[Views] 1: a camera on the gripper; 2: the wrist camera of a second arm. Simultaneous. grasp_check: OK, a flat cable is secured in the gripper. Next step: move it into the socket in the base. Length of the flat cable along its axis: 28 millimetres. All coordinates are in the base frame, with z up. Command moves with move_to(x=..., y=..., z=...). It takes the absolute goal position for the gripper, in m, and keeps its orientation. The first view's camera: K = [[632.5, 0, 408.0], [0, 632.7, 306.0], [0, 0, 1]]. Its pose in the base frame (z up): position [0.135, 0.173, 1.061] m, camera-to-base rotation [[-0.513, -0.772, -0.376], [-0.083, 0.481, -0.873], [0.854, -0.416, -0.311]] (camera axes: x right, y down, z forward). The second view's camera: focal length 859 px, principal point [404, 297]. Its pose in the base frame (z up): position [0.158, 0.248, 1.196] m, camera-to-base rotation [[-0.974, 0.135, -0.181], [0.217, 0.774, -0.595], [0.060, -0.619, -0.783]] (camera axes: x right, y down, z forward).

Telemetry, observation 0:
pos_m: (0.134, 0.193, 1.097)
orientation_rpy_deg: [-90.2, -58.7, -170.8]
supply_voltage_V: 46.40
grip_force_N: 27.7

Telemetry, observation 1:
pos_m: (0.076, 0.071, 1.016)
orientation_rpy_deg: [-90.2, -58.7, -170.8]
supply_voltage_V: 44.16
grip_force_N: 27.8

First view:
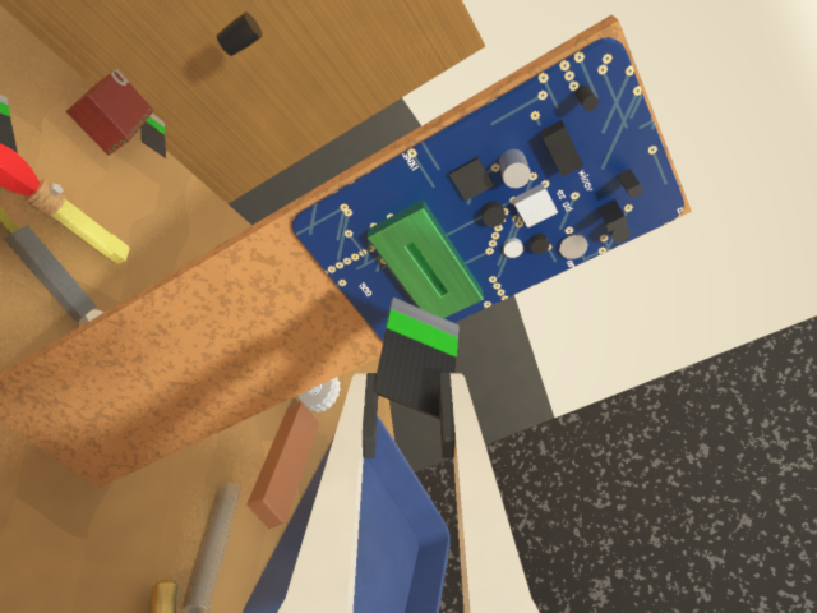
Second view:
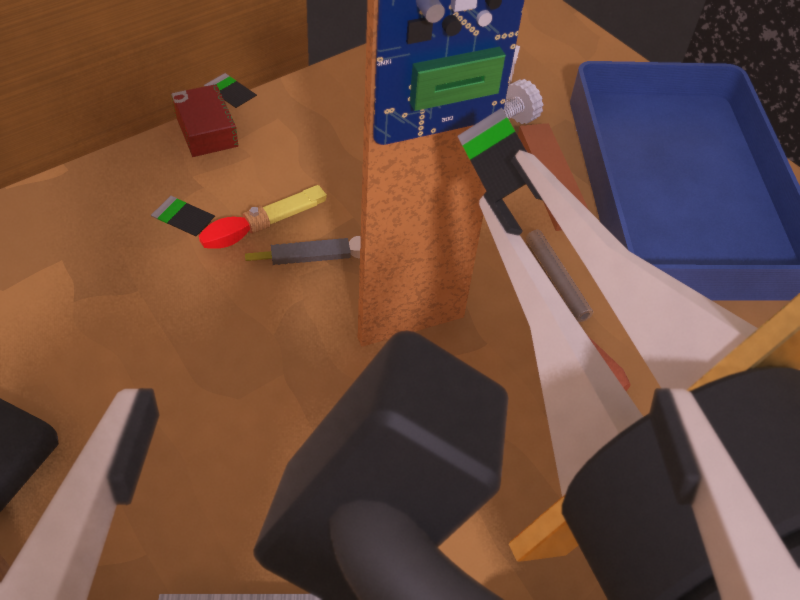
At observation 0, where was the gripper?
(0.134, 0.193, 1.097)
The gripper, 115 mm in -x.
move_to(x=-0.039, y=0.071, z=1.016)
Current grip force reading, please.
27.8 N
